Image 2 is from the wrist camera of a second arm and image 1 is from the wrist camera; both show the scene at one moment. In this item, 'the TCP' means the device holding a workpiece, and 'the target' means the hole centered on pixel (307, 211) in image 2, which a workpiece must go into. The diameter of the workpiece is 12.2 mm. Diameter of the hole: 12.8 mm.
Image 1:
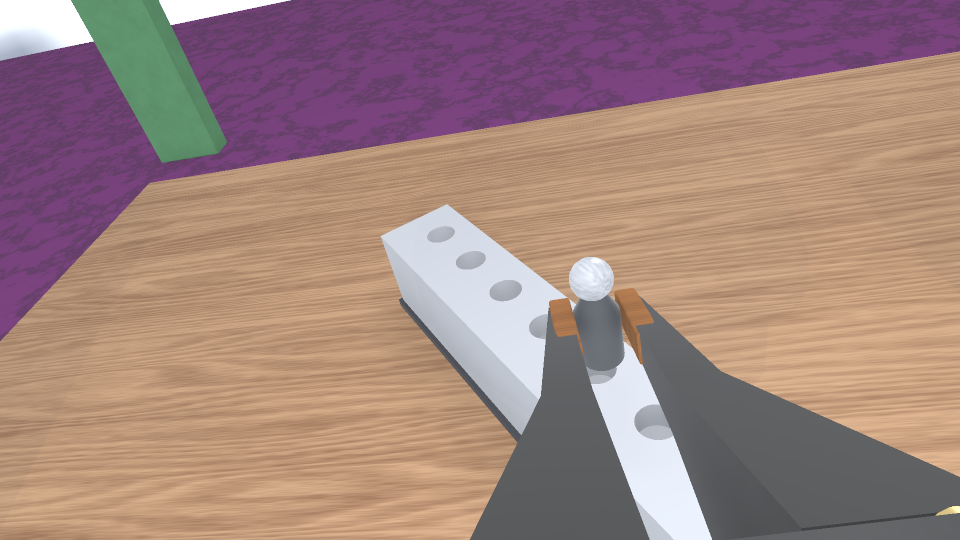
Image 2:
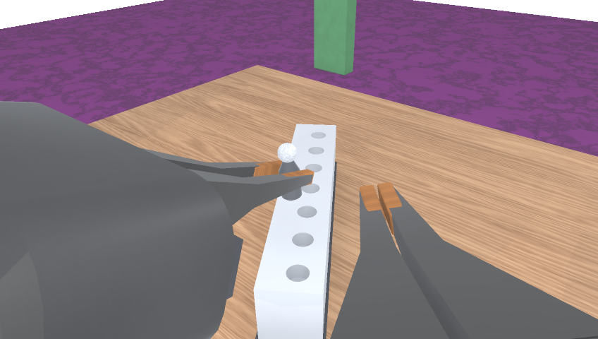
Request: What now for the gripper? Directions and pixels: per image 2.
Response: Tilt the workpiece's rear end 3.5° to the right and 2.5° away from the viewer, pivoting on its bottom. Shift the workpiece 9.2 mm to the right and 14.1 mm away from the viewer. Then push it straight in.
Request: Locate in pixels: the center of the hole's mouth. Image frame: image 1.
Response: (596, 369)
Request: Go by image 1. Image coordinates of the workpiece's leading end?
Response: (602, 354)
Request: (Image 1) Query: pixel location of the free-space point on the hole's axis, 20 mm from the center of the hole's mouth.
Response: (590, 323)
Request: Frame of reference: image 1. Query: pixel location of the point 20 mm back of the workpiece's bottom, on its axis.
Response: (594, 304)
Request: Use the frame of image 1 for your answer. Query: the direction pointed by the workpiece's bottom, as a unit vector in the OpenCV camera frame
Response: [0.22, 0.73, 0.65]
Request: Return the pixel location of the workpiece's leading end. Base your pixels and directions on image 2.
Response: (291, 194)
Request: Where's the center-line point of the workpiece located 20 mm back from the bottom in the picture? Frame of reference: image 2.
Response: (288, 166)
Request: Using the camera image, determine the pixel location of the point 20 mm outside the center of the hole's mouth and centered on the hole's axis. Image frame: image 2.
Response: (306, 185)
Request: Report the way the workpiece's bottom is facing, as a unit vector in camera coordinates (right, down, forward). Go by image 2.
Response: [0.08, 0.83, 0.55]
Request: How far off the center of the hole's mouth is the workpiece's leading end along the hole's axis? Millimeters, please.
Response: 23.1 mm
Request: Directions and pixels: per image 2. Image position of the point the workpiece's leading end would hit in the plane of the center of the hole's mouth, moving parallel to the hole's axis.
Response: (292, 225)
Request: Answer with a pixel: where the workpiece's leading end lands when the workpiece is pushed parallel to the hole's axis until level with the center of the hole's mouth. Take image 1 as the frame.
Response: (608, 409)
